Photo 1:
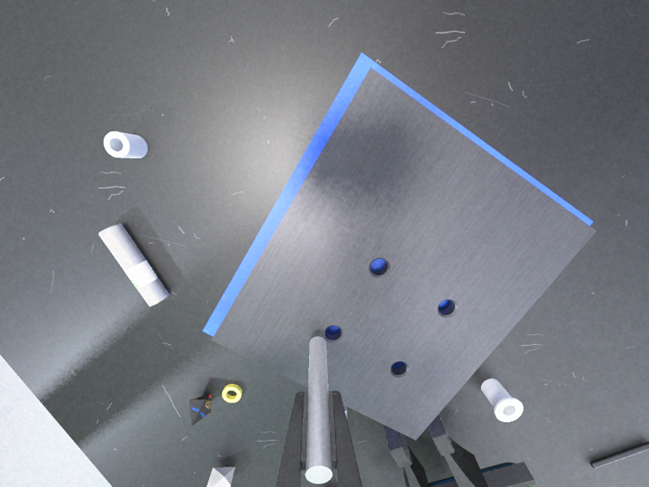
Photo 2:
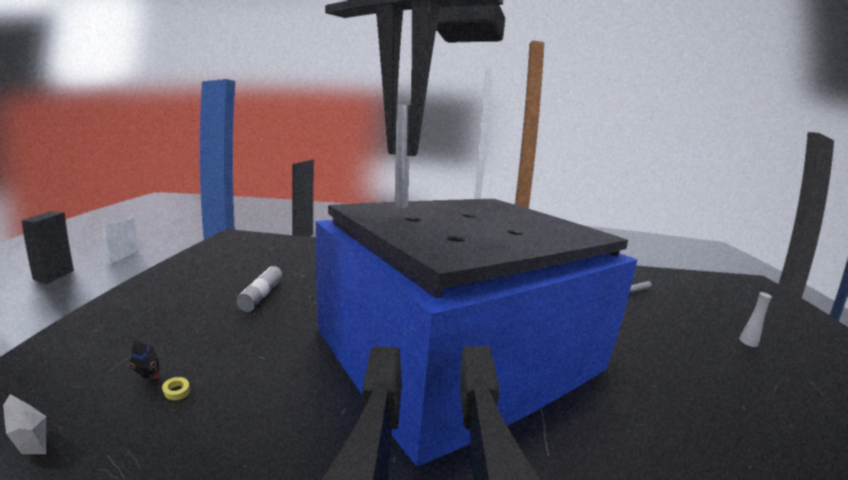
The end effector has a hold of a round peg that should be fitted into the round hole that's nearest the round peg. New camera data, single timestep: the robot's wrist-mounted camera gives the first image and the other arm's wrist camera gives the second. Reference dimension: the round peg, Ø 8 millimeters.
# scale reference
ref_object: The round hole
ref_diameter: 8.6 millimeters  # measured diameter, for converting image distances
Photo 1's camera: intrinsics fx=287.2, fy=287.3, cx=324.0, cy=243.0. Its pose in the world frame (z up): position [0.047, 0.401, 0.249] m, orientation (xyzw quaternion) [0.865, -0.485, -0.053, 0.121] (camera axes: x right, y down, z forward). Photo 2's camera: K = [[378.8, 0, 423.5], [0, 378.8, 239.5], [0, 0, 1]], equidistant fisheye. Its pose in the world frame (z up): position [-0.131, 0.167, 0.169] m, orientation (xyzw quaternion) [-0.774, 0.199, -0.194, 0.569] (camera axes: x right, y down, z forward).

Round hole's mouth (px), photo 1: (333, 334)
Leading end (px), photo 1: (317, 343)
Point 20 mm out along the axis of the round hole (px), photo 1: (335, 359)
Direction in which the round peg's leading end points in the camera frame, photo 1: [-0.03, -0.34, 0.94]
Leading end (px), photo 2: (401, 206)
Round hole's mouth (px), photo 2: (412, 219)
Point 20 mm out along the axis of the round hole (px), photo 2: (415, 185)
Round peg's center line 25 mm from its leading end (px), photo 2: (402, 163)
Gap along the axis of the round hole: 7 mm
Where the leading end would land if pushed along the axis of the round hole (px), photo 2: (400, 217)
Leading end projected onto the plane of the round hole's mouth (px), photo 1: (317, 335)
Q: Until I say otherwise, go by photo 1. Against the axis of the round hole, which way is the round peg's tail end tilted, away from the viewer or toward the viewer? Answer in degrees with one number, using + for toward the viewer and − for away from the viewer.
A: -5
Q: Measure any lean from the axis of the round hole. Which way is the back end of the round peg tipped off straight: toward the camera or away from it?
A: The back end is tipped away from the camera.
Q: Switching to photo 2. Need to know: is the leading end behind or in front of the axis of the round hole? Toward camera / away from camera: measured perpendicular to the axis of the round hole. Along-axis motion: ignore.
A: Behind
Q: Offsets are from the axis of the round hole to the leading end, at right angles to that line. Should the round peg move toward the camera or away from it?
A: toward
